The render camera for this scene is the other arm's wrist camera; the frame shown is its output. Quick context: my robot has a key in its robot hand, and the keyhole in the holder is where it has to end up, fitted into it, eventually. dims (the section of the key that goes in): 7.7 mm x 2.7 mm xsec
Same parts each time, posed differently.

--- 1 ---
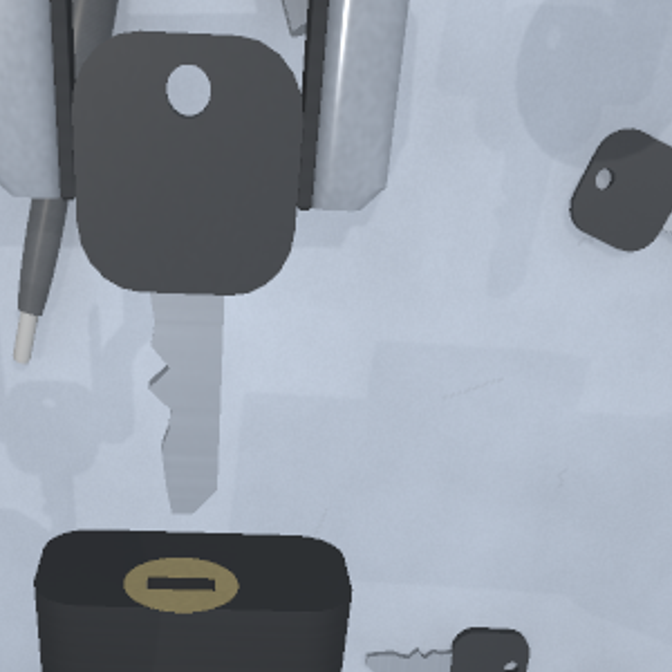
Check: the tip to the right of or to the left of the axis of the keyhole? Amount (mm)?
0 mm

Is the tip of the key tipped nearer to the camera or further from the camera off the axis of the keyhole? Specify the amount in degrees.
0 degrees

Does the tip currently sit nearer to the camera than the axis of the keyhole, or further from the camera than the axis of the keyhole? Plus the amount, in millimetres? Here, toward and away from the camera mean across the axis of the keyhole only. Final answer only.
0 mm

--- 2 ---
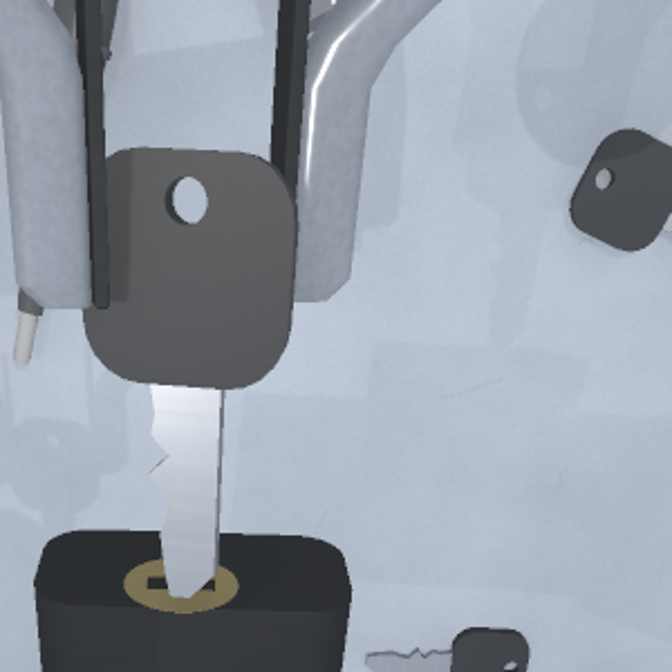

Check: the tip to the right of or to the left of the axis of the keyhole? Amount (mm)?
0 mm

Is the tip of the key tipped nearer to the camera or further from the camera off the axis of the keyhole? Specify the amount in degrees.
Nearer, 6 degrees

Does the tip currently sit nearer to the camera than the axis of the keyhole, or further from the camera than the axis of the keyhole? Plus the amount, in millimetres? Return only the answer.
Nearer, 4 mm

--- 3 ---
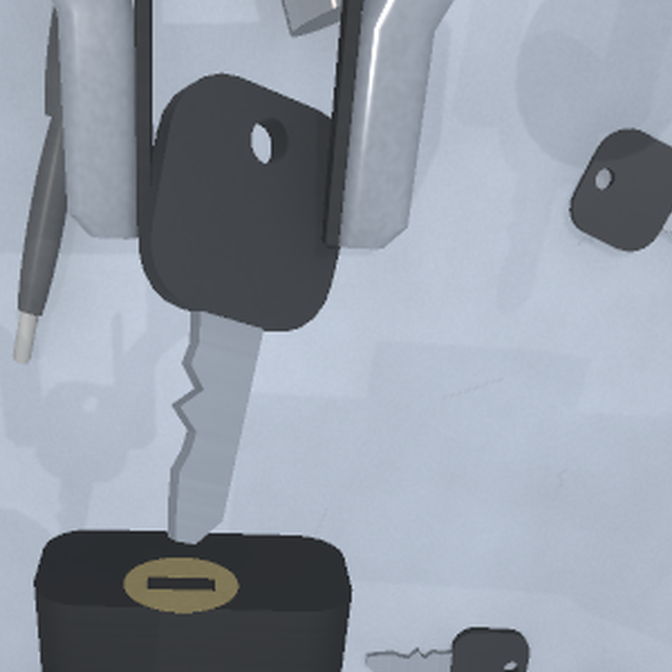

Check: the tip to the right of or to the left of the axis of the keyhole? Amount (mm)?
0 mm

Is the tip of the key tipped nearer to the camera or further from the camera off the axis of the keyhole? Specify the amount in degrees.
Nearer, 19 degrees

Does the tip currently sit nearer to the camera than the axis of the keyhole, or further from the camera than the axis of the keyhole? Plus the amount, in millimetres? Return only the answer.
Nearer, 4 mm

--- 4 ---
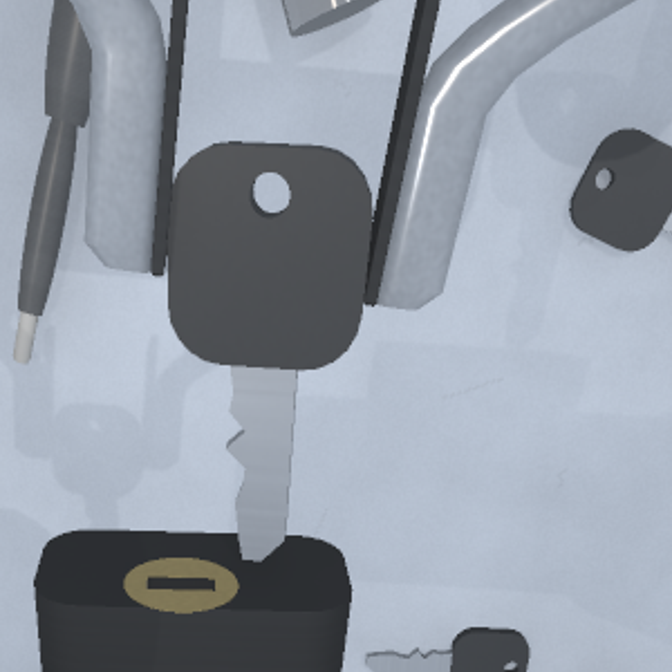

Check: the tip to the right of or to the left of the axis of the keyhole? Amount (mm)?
Right, 9 mm

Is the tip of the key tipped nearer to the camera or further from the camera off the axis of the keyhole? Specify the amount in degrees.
Nearer, 1 degree

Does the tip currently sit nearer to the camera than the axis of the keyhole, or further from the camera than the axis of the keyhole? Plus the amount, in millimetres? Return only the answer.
Further, 6 mm

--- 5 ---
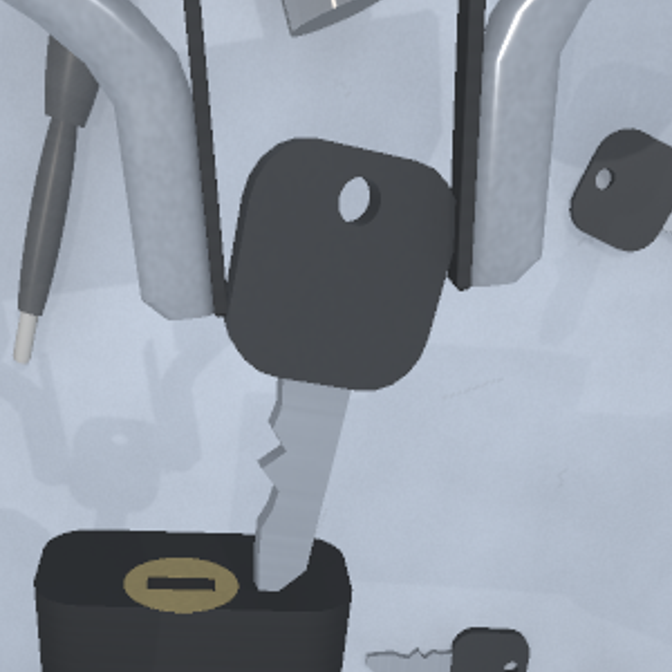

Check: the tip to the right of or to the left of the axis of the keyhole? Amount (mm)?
Right, 10 mm

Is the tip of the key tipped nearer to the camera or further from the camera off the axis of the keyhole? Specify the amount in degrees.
Nearer, 5 degrees

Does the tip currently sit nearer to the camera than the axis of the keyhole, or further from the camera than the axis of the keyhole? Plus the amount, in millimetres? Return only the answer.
Nearer, 4 mm

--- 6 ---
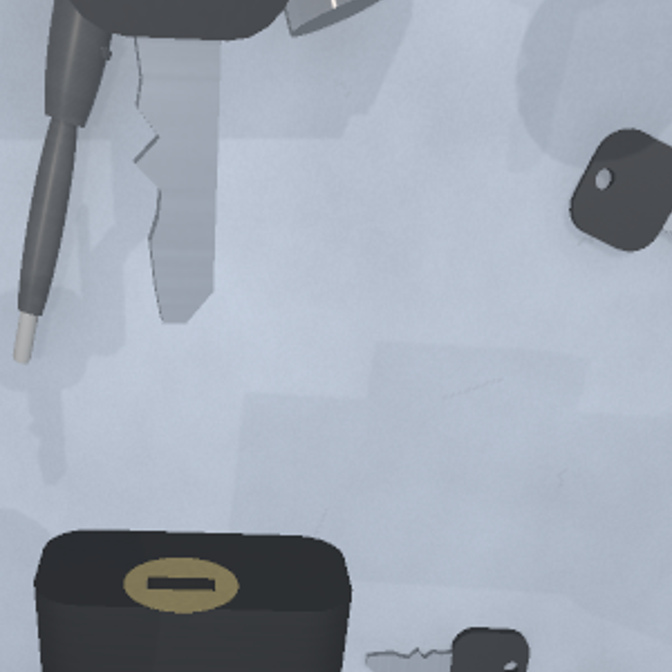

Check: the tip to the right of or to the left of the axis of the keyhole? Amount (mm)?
Left, 1 mm

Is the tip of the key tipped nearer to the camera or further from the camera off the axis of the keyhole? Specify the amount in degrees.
0 degrees

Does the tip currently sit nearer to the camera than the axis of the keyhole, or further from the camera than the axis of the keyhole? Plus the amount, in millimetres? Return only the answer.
0 mm

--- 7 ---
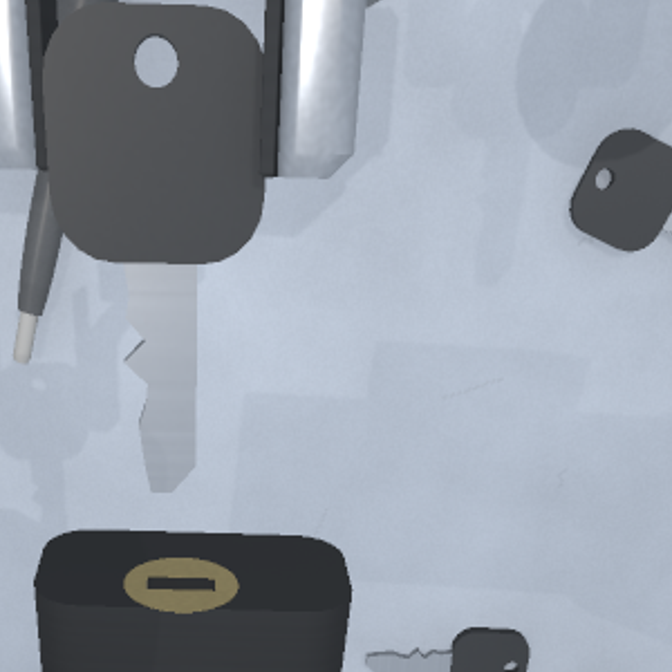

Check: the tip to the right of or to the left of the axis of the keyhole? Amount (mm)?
Left, 2 mm

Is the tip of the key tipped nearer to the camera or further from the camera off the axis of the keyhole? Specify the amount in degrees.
Nearer, 5 degrees

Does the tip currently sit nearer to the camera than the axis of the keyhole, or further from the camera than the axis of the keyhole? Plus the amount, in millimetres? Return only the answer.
Further, 1 mm
